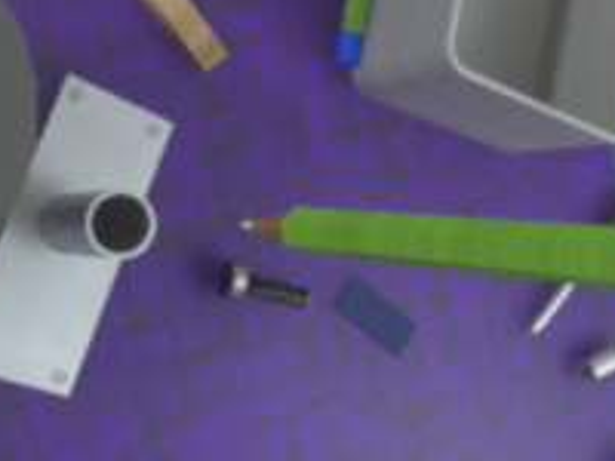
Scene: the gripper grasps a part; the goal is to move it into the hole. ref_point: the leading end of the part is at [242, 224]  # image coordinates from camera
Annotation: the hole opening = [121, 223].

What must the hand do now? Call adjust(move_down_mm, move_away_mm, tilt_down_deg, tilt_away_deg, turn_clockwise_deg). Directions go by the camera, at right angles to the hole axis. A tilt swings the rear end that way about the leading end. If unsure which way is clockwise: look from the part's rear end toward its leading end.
adjust(-0.2, -5.5, -3, -7, 0)
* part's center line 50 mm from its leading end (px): [385, 237]
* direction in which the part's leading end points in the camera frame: [-0.67, -0.05, 0.74]
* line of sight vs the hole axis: 19 degrees
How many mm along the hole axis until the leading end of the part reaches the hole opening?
Hard to tell from this far: roughly 47 to 75 mm. A closer look would help.
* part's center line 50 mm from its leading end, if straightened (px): [361, 224]
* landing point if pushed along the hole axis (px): [139, 224]
